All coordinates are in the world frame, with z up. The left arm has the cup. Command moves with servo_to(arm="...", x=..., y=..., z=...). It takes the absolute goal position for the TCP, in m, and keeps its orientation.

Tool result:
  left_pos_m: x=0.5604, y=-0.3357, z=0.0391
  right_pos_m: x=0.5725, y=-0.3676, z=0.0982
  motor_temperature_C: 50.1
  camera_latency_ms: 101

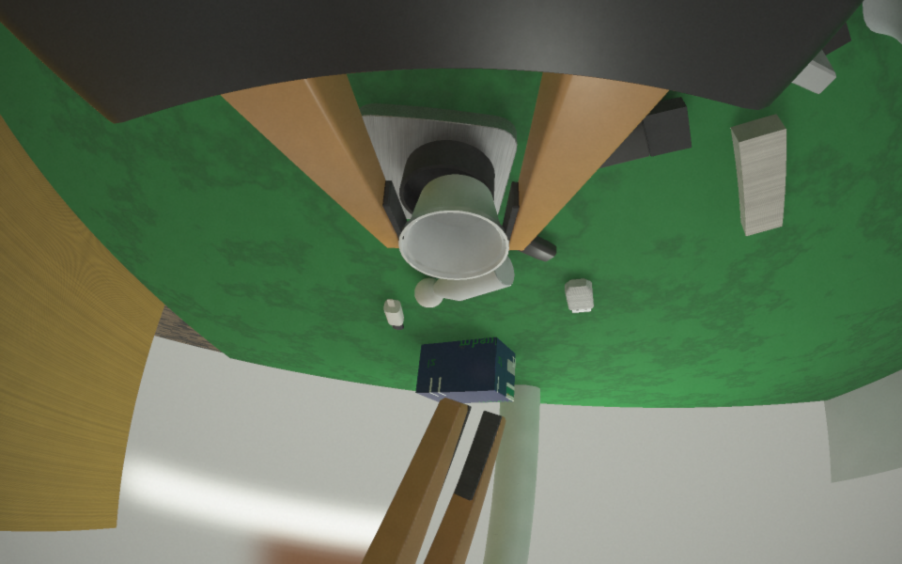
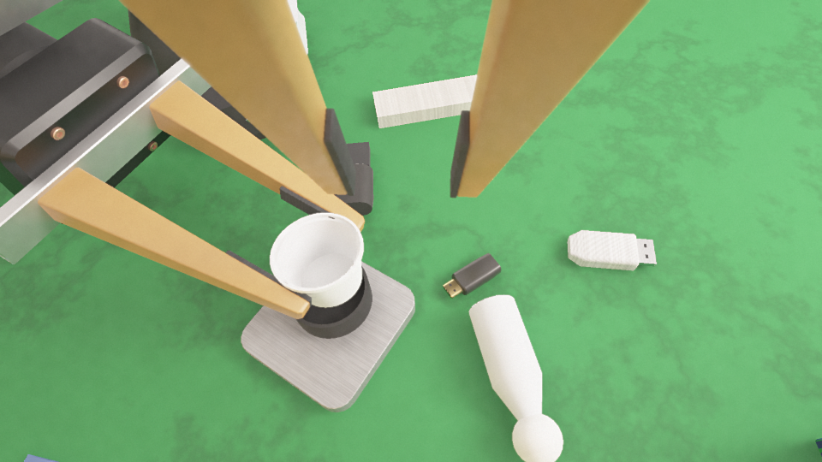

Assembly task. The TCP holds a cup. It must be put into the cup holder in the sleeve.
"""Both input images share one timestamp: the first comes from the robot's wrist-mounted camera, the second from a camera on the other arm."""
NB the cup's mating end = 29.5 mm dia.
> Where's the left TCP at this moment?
x=0.5604, y=-0.3357, z=0.0391
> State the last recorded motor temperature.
50.1 C
